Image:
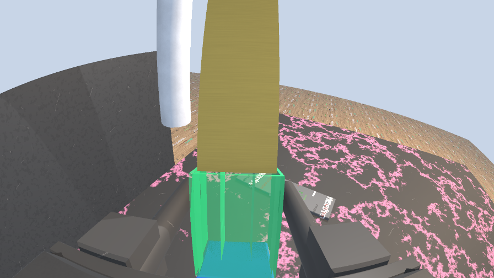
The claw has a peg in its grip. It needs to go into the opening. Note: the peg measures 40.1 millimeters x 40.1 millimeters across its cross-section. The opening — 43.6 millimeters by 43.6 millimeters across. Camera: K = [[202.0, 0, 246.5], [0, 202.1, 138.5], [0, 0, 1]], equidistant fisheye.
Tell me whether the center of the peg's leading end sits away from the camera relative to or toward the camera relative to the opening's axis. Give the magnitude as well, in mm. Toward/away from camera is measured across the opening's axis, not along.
Hard to tell from this view: somewhere between 7.0 mm toward and 8.0 mm away. I'd look again from closer, or from another side.
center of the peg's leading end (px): (237, 165)
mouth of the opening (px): (238, 166)
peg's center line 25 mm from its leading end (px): (239, 123)
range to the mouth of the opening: 12.1 cm
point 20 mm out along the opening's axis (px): (238, 132)
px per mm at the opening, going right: 1.7
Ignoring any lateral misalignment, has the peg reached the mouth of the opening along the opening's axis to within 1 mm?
yes
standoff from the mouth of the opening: 0.4 mm
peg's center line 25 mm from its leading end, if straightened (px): (239, 123)
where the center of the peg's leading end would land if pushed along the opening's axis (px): (237, 166)
